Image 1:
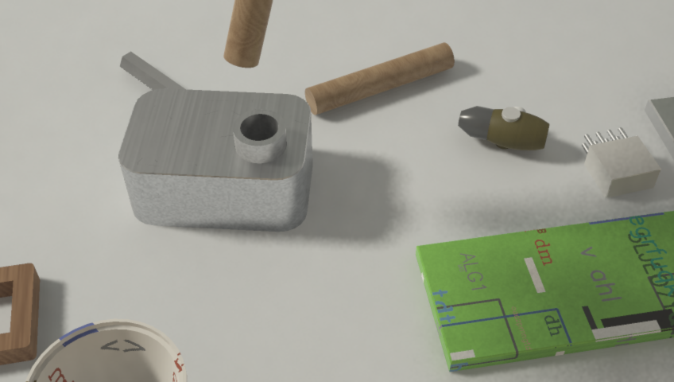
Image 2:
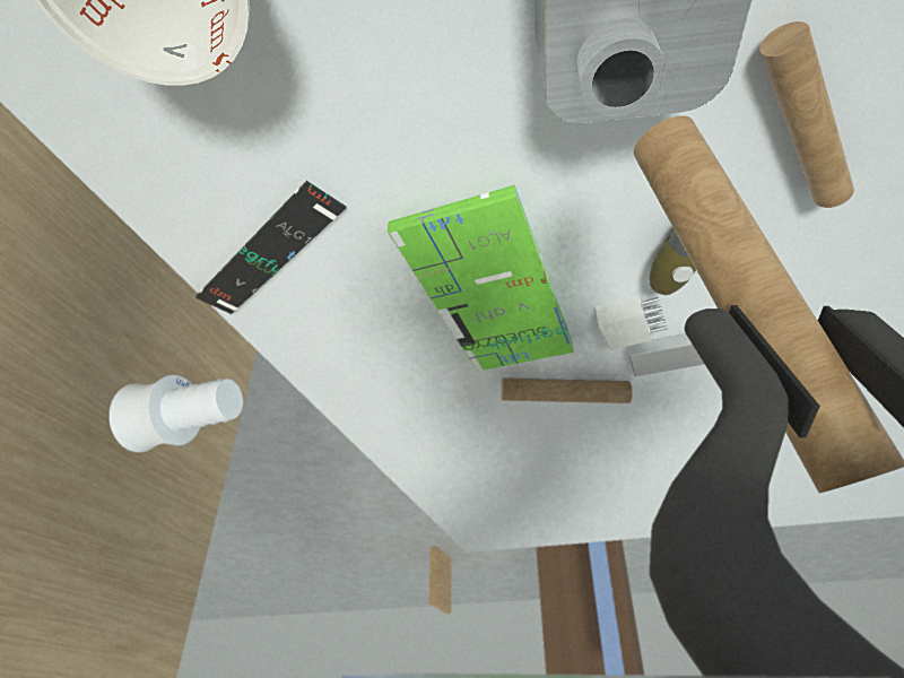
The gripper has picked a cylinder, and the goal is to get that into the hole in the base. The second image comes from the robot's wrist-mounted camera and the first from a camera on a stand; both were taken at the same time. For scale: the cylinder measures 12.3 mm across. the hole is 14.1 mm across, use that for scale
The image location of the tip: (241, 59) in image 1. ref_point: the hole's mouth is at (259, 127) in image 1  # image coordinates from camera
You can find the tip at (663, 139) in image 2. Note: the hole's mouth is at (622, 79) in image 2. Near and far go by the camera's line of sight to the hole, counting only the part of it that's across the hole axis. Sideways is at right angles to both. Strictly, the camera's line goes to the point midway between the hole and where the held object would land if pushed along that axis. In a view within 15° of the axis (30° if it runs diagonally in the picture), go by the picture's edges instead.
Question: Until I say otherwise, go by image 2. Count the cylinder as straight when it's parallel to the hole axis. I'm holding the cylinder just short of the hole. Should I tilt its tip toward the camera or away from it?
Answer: Away from the camera.

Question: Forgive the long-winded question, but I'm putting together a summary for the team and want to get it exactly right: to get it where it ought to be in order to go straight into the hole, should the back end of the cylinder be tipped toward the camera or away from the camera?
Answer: Toward

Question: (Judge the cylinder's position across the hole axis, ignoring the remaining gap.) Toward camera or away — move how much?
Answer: 3.3 mm away from the camera.

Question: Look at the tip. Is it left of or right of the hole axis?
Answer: Right

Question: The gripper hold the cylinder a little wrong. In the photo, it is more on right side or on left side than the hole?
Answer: Right side

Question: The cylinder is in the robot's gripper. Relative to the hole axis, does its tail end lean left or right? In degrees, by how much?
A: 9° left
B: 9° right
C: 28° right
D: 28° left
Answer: B

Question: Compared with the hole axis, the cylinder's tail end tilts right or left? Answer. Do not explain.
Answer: Right
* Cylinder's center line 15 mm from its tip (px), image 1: (249, 19)
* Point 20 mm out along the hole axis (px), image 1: (255, 86)
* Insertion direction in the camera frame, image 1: [0.00, 0.66, 0.75]
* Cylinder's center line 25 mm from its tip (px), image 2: (723, 242)
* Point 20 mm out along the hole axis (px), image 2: (638, 131)
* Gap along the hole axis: 29.7 mm
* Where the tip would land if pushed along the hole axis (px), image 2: (635, 60)
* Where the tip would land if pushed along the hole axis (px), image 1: (248, 121)

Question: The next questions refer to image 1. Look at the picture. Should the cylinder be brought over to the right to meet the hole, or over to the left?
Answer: right

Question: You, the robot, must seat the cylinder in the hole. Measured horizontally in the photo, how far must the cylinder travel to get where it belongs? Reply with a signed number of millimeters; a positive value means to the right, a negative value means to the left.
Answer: +3.9 mm
